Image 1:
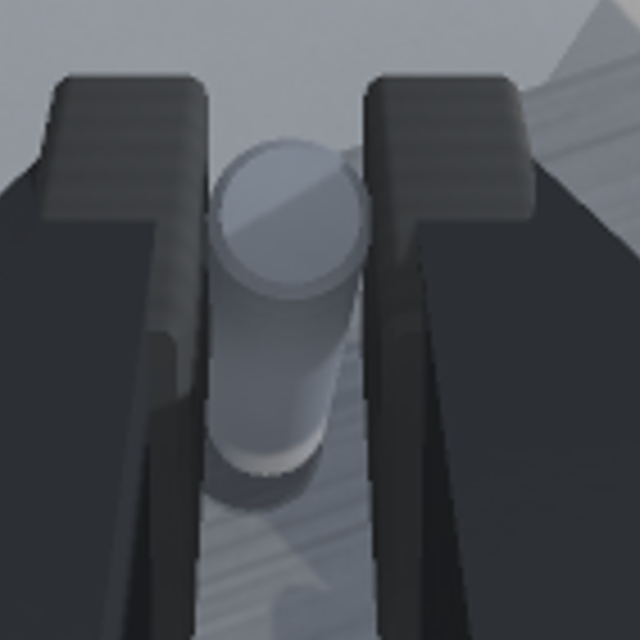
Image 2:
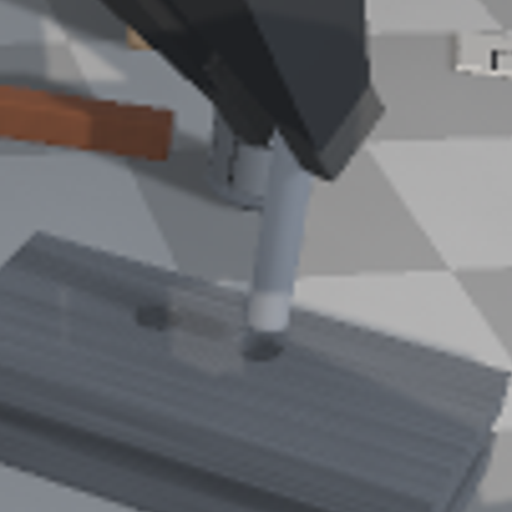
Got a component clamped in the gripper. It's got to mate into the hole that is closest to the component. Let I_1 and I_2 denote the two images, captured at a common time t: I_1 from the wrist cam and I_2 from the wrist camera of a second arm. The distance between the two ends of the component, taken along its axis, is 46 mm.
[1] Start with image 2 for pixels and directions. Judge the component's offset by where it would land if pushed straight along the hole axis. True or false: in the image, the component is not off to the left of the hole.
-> True

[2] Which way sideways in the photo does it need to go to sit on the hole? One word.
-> left

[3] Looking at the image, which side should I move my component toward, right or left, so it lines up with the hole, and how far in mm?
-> Left, 1 mm

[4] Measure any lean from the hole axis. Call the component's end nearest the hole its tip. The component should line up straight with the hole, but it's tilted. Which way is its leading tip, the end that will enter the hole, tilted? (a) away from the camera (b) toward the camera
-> a

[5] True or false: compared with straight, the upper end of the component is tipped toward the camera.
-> True

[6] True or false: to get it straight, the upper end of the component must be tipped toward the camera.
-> False
